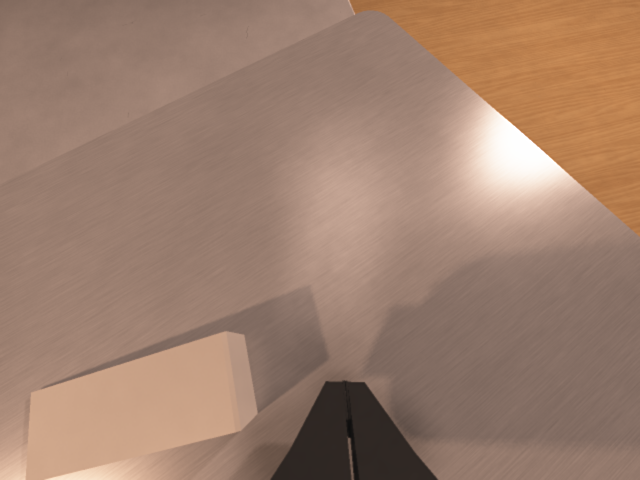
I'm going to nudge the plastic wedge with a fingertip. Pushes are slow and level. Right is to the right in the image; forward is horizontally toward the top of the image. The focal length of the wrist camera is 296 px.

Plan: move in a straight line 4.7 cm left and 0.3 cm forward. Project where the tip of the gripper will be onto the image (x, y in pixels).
[226, 380]

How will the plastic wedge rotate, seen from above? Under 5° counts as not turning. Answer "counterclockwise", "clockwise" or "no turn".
no turn

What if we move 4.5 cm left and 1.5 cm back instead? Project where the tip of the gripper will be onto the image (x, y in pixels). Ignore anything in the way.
[226, 432]
